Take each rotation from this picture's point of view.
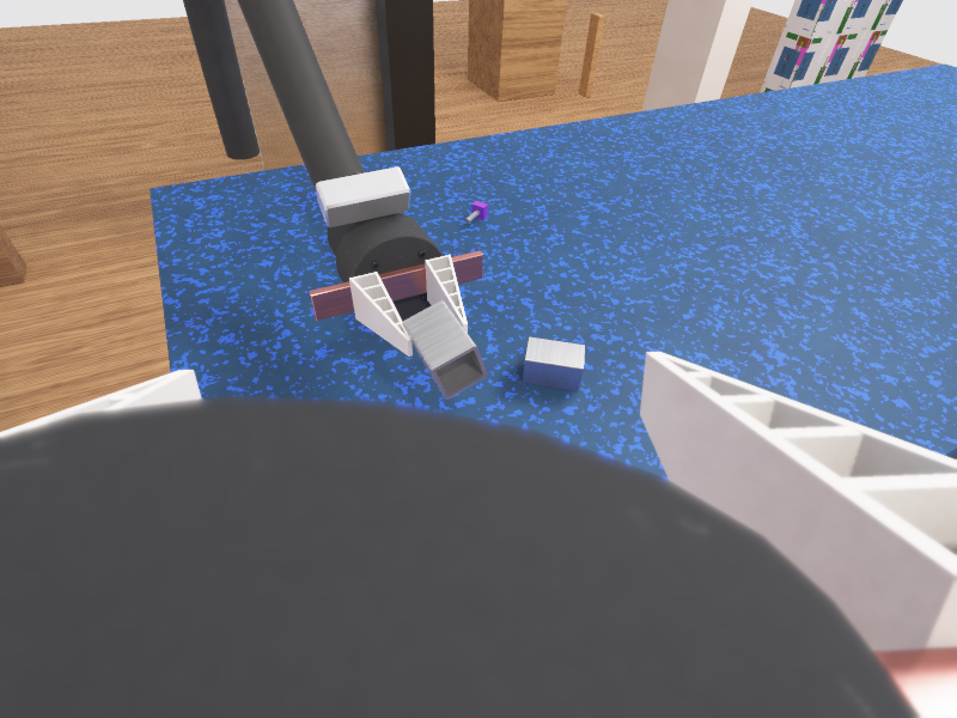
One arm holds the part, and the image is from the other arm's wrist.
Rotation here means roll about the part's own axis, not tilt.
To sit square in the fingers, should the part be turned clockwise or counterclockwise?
clockwise
